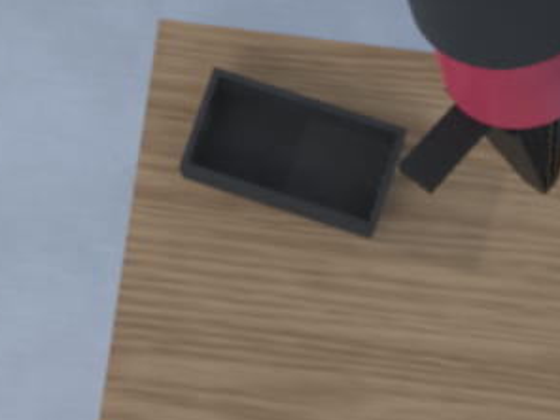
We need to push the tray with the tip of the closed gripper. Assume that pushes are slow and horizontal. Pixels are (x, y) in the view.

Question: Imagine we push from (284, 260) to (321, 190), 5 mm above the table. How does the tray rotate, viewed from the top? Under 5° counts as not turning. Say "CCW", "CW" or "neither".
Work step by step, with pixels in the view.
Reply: In the view, it goes mostly up.
The center of mass is at (293, 155).
The push's line passes right of the center of mass.
Pushing up, right of the center of mass, turns it counterclockwise.
Answer: CCW
